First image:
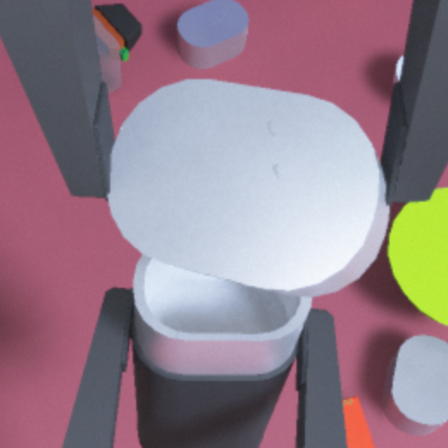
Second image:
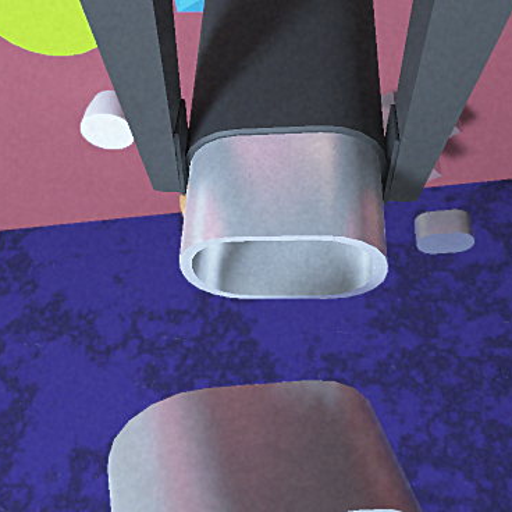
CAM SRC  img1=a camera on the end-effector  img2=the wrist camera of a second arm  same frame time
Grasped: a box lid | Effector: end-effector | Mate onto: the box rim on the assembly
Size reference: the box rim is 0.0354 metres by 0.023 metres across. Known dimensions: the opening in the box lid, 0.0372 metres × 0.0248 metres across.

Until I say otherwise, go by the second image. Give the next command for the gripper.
Tilt the box lid's rear end 16.6 degrees left and 22.2 degrees farther from the camera, pivoting on its leading end. Twist it 17.8 degrees counterclockwise, as seen from its rear end. Shift the box lid 5 mm right and 3 mm closer to the camera. Then guide it straight on.

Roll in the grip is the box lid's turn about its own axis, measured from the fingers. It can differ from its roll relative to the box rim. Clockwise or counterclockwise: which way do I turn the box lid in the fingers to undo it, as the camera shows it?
counterclockwise

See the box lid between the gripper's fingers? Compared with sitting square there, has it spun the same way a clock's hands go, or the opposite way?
It has spun the same way as a clock's hands, by 13.0°.
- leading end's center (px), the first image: (264, 201)
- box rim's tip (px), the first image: (222, 285)
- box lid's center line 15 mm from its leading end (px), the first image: (244, 186)
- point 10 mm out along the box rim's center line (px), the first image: (226, 263)
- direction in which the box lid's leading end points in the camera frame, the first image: [0.33, 0.17, 0.93]
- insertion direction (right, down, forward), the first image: [0.00, 0.50, 0.86]
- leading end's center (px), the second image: (244, 448)
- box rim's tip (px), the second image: (281, 269)
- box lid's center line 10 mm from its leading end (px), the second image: (261, 509)
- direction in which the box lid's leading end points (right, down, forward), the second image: [-0.19, -0.53, 0.82]
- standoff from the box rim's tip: 29 mm
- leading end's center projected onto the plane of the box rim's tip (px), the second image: (252, 277)
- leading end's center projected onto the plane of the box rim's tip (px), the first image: (248, 273)
